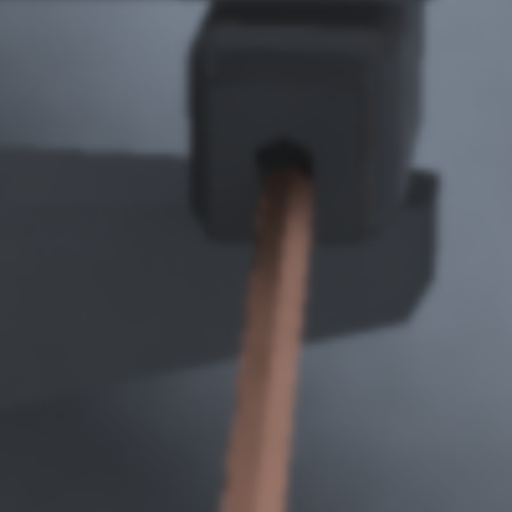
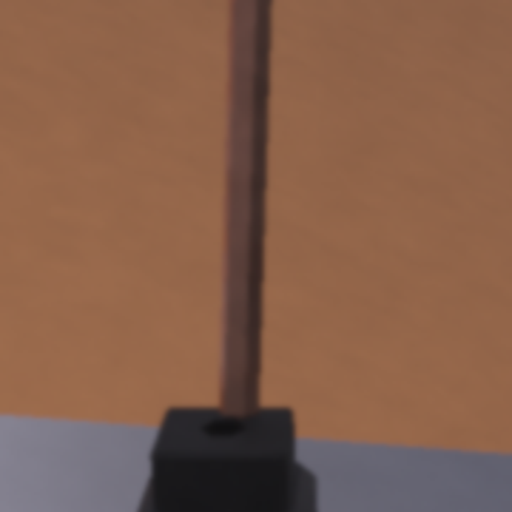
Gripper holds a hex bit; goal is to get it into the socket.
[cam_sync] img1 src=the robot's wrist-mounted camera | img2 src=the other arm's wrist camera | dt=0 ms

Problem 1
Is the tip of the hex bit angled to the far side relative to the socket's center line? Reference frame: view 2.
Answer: no
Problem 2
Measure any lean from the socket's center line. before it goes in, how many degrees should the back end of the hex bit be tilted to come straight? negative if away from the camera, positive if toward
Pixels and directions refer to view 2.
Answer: +3°
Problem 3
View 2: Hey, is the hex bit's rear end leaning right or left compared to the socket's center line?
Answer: right
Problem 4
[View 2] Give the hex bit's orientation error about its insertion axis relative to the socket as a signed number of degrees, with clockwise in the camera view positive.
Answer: 11°
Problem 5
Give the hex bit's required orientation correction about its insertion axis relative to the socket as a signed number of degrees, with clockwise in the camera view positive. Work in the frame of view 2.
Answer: -11°
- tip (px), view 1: [288, 190]
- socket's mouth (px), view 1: [284, 165]
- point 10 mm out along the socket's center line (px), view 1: [263, 225]
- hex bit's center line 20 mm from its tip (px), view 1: [271, 341]
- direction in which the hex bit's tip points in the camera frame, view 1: [-0.04, -0.40, 0.92]
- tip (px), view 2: [239, 412]
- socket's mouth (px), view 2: [223, 427]
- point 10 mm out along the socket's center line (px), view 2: [218, 296]
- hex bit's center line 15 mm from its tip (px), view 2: [244, 209]
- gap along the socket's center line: 1.1 mm
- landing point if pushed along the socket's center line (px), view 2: [239, 426]
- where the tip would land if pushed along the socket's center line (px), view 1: [290, 184]
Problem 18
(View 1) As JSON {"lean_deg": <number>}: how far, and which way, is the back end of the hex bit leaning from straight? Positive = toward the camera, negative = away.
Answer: {"lean_deg": -2}
